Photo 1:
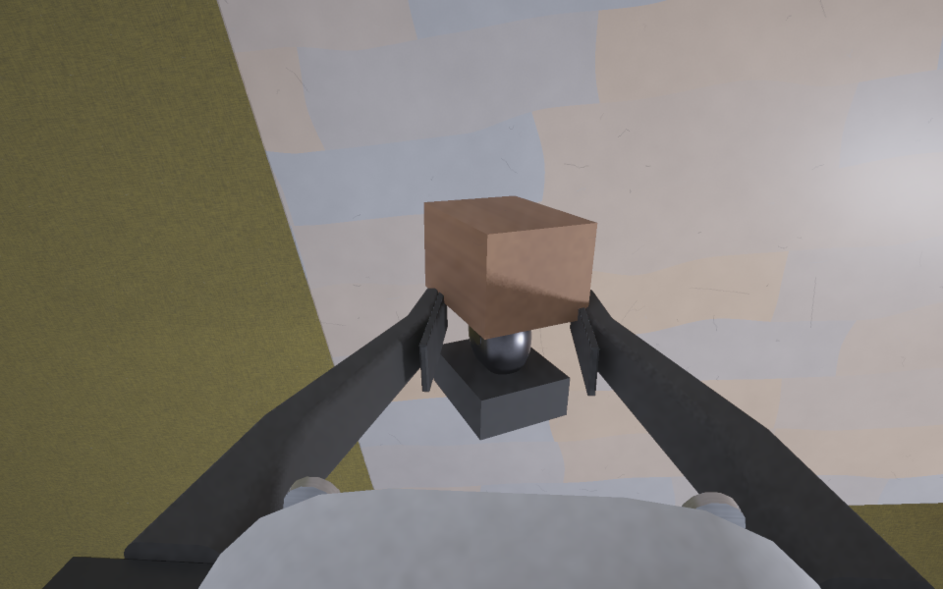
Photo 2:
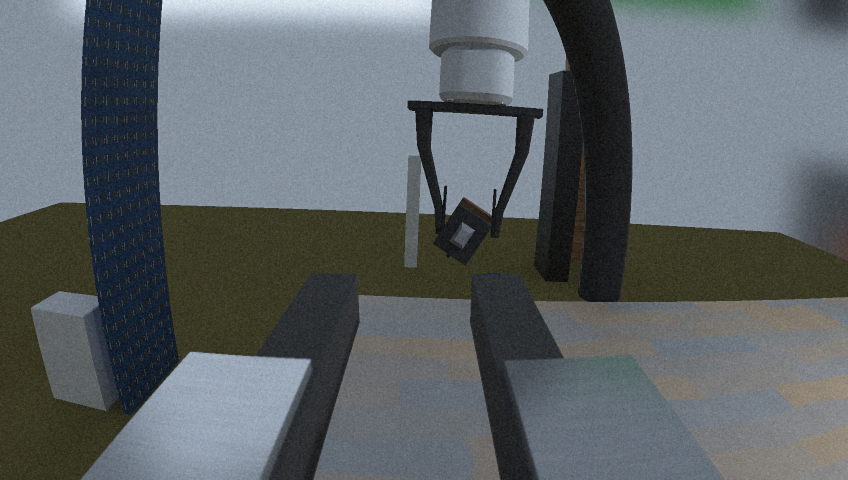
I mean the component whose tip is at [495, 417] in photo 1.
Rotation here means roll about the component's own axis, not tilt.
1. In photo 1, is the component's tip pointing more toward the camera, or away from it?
Away
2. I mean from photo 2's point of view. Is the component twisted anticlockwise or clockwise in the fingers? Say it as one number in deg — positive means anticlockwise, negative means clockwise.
-29.8
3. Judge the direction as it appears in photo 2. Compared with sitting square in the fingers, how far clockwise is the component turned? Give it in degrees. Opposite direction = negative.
29.8
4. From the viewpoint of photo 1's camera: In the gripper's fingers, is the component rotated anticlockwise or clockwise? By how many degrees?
Anticlockwise, 29.8 degrees
